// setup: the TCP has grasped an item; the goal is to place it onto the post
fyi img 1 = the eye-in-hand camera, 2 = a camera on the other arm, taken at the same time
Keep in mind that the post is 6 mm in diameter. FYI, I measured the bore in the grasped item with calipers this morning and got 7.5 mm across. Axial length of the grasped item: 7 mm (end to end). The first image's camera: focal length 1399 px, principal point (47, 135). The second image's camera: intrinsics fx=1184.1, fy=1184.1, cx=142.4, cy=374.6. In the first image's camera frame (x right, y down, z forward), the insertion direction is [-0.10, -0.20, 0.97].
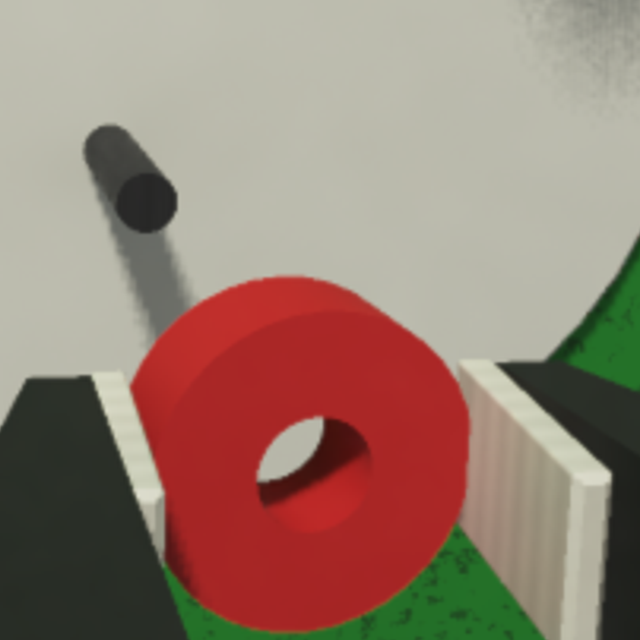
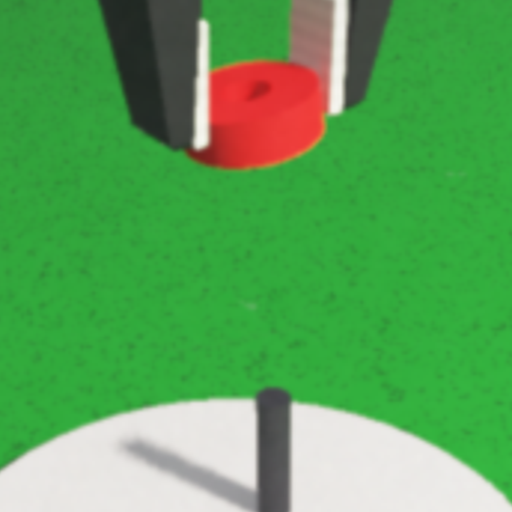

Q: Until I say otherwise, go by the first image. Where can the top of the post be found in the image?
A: (147, 203)

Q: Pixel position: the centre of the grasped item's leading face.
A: (270, 427)

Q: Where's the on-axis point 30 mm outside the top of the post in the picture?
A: (216, 299)

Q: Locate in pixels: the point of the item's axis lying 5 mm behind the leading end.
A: (300, 459)

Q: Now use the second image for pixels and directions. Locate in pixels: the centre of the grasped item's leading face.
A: (252, 136)

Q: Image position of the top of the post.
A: (273, 396)

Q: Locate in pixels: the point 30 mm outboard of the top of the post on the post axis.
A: (271, 234)

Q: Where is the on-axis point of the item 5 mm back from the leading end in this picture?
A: (248, 105)

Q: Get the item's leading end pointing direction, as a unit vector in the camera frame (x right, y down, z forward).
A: [0.18, 0.80, 0.58]

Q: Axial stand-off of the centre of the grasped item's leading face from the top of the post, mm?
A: 45 mm

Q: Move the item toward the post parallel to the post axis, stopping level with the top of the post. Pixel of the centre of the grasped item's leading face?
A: (257, 386)

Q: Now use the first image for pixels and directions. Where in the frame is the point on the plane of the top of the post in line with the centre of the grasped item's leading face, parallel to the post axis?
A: (150, 243)

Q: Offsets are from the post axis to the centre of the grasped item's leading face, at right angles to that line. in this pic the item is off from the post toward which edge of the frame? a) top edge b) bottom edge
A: b

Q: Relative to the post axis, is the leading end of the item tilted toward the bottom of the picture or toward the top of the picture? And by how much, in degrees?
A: 0.6 degrees up

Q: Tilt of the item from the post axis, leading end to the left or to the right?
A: Left

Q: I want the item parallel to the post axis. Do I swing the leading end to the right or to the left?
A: Right

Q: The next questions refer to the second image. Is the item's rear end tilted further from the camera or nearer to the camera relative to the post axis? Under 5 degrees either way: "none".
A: none
